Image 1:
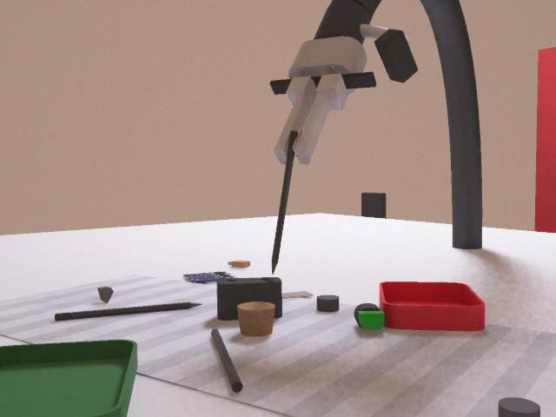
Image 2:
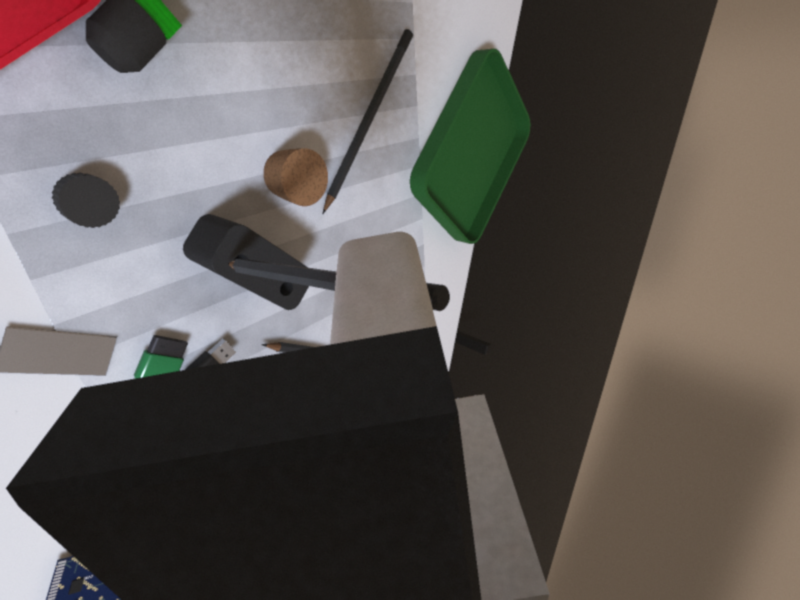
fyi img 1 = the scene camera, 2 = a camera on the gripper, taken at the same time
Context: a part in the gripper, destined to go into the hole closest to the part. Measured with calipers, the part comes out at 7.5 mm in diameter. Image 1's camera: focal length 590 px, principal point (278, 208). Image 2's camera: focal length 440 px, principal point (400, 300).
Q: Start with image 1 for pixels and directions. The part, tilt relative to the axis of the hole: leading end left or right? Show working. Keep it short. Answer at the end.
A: Leading end at (272, 275)
50 mm back along its center line: (279, 226)
If it were straight, that would be at (272, 225)
The difference has a component of 7.8 px right
At about 1.0 px/mm, that's 7.8 / 1.0 = 7.8 mm
Its rear end leans asin(7.8 / 50) = 9° that way, so its leading end points left
So: Left
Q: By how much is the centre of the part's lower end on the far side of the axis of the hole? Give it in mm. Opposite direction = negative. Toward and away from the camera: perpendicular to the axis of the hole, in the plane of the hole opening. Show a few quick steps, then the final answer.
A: Image 1: leading end at (272, 275), hole at (265, 279)
Image 2: leading end at (228, 263), hole at (241, 262)
Let g be the gap along the axis, d the offset away from image 1's camera, and s the offset to the right in image 1
s ≈ 7.3 mm
In image 1 it looks 3.9 mm out along the axis: 0.98 g + 0.19 d = 3.9
In image 2 it looks 3.1 mm across the axis (down is positive): 0.98 d - 0.2 s = 3.1
Solving: g = 3.1 mm, d = 4.7 mm
So: 4.7
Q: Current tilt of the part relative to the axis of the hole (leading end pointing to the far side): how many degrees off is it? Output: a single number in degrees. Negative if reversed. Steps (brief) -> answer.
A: If it were straight, the part would be seen about 80° from end-on
It's seen about 75° from end-on
Its rear end leans 80 - 75 = 5° to the near side, so its leading end points to the far side
So: 5
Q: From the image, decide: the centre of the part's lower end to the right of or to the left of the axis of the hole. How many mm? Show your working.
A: Leading end at (272, 275), hole at (265, 279)
Gap along the axis ≈ 3.1 mm
Pushed straight in, it lands at (272, 278)
Its miss has a component of 7.3 px right
Scale that way ≈ 1.0 px/mm
Offset = 7.3 / 1.0 = 7.3 mm
So: 7.3 mm right
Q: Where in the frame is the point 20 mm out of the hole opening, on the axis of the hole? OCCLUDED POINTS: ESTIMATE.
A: (265, 259)
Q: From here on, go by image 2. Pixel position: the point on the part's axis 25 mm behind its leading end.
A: (250, 267)
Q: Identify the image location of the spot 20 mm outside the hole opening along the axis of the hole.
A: (261, 271)
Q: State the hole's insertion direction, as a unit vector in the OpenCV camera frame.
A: [-0.73, -0.28, 0.63]
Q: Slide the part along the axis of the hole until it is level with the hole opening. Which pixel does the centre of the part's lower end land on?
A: (225, 262)
